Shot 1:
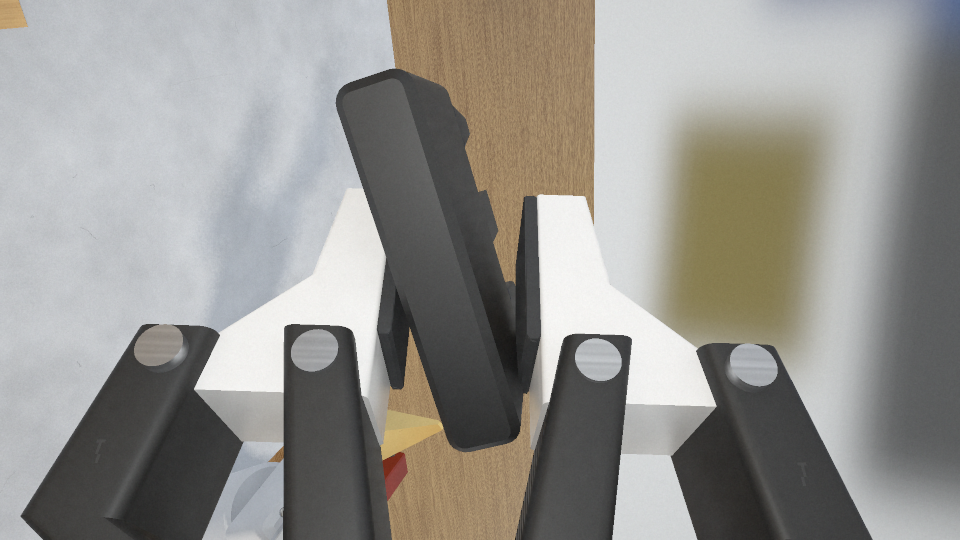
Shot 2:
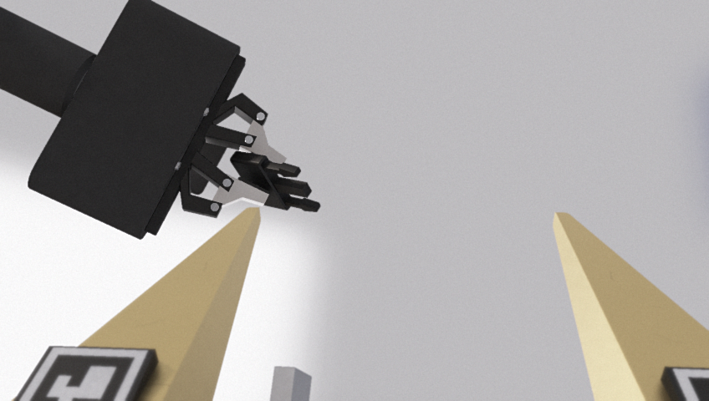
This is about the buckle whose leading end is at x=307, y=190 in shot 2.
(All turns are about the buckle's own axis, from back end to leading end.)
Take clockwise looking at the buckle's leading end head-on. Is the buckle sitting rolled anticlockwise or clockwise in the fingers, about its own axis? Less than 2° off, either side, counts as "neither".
clockwise
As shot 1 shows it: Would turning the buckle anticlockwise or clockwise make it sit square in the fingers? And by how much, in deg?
clockwise, 19°
